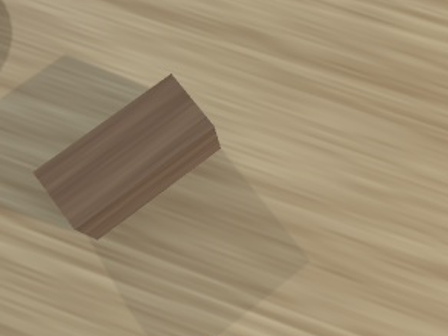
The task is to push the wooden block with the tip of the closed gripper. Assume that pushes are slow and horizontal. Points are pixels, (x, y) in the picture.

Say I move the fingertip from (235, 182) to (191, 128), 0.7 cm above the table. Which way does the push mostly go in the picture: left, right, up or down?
up

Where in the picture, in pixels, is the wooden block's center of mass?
(133, 159)

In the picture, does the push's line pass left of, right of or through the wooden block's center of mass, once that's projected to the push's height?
Right of it

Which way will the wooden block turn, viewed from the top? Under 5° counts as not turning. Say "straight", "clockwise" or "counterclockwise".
counterclockwise
